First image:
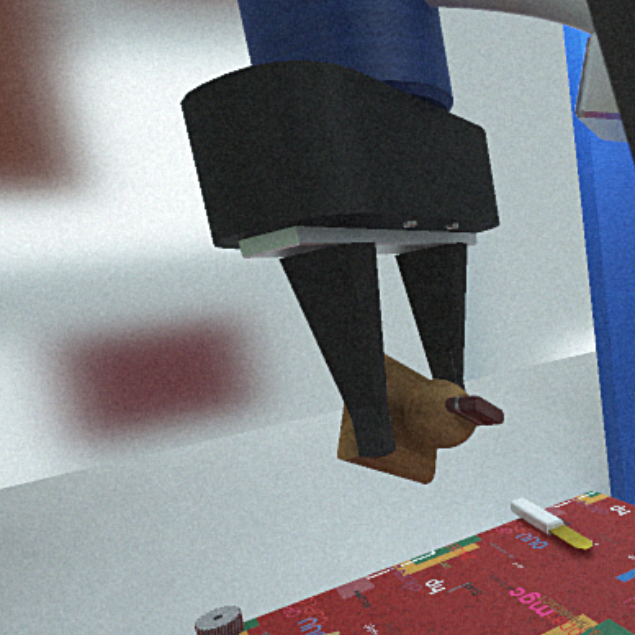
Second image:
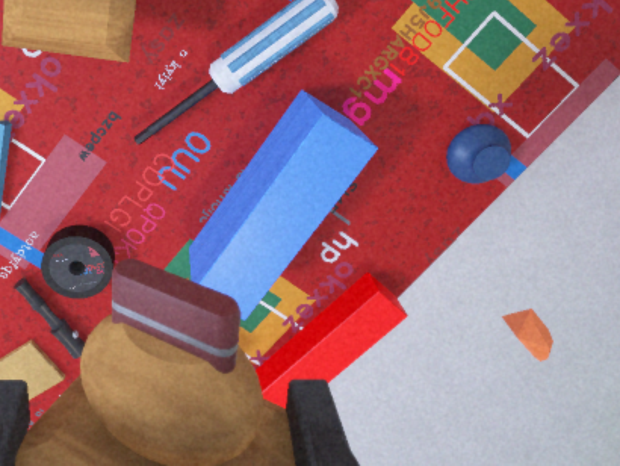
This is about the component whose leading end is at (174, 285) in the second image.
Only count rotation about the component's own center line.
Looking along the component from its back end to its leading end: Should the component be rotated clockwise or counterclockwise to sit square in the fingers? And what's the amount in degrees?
30° clockwise
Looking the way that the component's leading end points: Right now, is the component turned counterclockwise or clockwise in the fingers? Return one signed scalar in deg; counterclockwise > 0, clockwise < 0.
30
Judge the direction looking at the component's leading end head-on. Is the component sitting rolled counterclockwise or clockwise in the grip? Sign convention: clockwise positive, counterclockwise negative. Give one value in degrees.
30
